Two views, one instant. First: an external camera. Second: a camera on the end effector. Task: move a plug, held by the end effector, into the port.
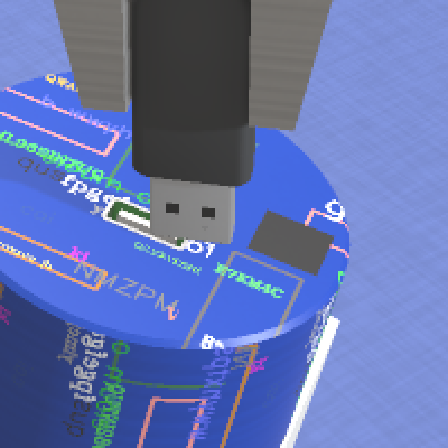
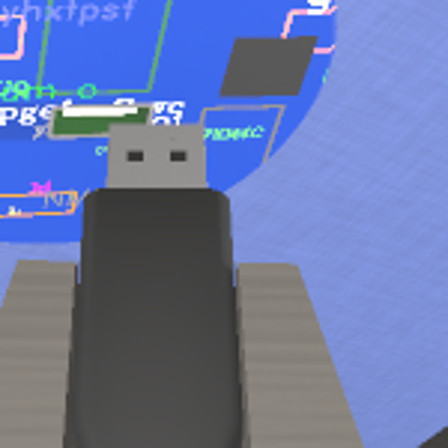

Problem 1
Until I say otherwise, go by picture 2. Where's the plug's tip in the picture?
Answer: (156, 134)
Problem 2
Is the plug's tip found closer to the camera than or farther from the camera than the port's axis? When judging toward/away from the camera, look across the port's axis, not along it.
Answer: Farther
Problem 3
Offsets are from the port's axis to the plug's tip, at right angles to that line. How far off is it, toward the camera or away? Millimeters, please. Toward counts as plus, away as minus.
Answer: -2.6 mm
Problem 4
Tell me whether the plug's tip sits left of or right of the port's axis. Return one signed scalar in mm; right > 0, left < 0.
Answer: 6.4
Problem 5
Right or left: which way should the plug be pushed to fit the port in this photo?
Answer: It should be pushed to the left.
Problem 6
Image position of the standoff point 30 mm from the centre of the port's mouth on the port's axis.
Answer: (148, 323)
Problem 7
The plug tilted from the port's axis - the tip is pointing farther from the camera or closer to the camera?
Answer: Farther
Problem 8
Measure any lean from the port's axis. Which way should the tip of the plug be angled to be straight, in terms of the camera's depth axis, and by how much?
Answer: Toward the camera, 4°
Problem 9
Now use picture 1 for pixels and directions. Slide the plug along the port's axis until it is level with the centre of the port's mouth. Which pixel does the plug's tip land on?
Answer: (189, 242)
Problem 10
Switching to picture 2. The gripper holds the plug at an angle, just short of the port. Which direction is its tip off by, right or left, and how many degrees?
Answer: Right, 12 degrees
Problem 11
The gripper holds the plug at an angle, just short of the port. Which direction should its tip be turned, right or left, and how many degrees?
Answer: Left, 12 degrees
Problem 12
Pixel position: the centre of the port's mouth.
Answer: (100, 120)
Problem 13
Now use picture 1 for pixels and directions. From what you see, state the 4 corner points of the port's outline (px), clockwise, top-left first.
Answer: (116, 199), (190, 230), (180, 247), (105, 216)
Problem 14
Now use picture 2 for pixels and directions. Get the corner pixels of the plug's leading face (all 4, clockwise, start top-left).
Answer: (108, 121), (204, 122), (203, 146), (109, 146)
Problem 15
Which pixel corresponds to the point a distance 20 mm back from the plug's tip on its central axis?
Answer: (156, 263)
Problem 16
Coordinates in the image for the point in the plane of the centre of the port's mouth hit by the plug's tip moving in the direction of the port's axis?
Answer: (152, 121)
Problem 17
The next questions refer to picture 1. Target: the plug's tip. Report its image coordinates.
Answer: (192, 231)
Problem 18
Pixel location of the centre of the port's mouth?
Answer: (147, 223)
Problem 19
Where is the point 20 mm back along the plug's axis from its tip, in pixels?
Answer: (193, 122)
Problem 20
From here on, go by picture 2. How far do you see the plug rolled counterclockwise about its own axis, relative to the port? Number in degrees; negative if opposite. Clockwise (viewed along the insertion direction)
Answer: 10
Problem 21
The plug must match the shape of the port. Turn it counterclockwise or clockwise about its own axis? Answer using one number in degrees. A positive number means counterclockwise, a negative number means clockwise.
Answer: -10
